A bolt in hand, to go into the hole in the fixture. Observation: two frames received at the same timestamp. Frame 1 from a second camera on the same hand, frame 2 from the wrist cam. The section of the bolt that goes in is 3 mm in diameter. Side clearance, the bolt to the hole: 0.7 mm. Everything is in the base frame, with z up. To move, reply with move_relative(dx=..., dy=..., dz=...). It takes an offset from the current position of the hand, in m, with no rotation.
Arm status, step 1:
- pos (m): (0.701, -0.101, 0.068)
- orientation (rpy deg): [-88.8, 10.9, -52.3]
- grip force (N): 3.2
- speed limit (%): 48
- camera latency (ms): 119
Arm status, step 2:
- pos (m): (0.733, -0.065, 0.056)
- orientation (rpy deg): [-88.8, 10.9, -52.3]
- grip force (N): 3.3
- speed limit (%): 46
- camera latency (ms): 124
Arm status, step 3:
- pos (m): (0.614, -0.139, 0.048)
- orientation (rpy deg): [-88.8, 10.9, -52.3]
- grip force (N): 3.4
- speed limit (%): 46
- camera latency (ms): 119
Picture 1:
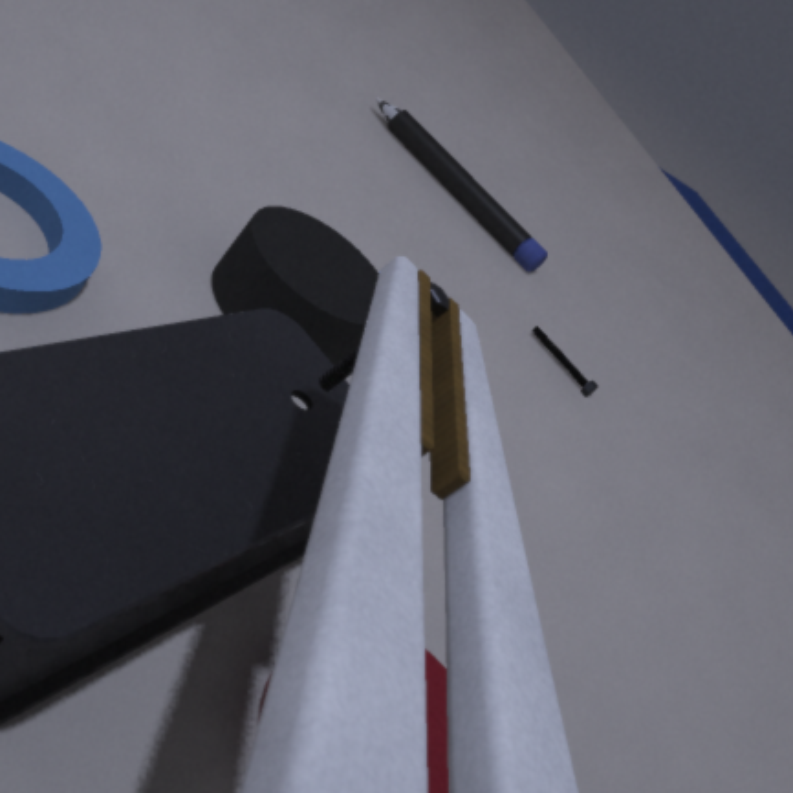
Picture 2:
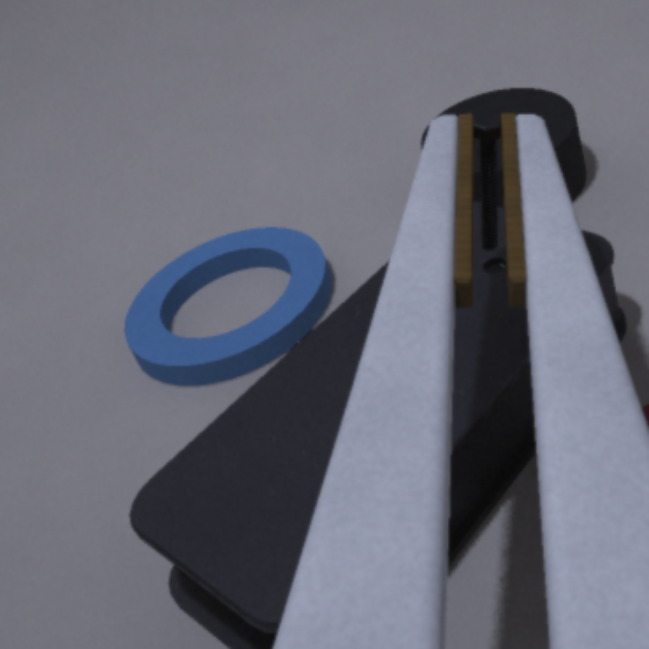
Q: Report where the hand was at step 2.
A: (0.733, -0.065, 0.056)
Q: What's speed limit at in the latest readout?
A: 46%
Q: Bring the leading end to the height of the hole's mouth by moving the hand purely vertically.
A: move_relative(dx=0.000, dy=0.000, dz=-0.006)
